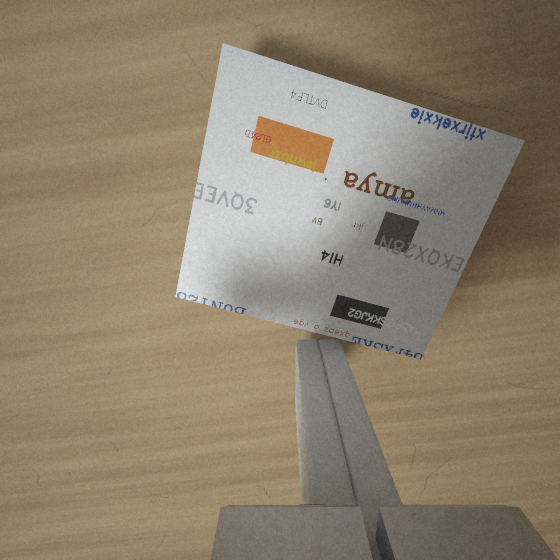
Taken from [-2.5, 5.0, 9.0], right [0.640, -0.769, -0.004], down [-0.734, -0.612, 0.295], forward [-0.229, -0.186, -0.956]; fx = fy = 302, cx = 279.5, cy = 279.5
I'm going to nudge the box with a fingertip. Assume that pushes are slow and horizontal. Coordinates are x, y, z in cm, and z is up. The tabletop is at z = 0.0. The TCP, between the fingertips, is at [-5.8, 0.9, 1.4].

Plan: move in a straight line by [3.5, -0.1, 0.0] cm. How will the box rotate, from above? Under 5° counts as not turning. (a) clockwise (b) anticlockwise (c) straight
b
